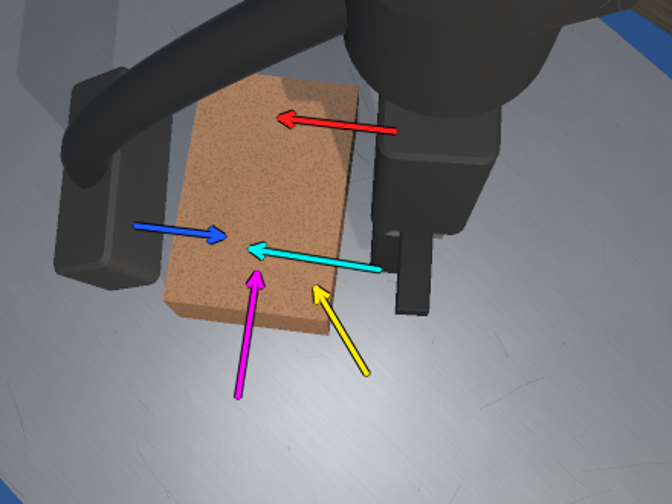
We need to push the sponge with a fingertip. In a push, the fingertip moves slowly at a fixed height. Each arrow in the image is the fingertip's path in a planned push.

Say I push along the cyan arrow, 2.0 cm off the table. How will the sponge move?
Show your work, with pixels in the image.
The push goes from [379, 269] to [251, 249].
In the image, it goes mostly left.
The center of mass is at [267, 204]. Projected to the push's height, it's at [265, 198].
The push's line passes below the center of mass.
Pushing left, below the center of mass, turns it clockwise.
Answer: It slides, and turns clockwise by about 30° (seen from above).
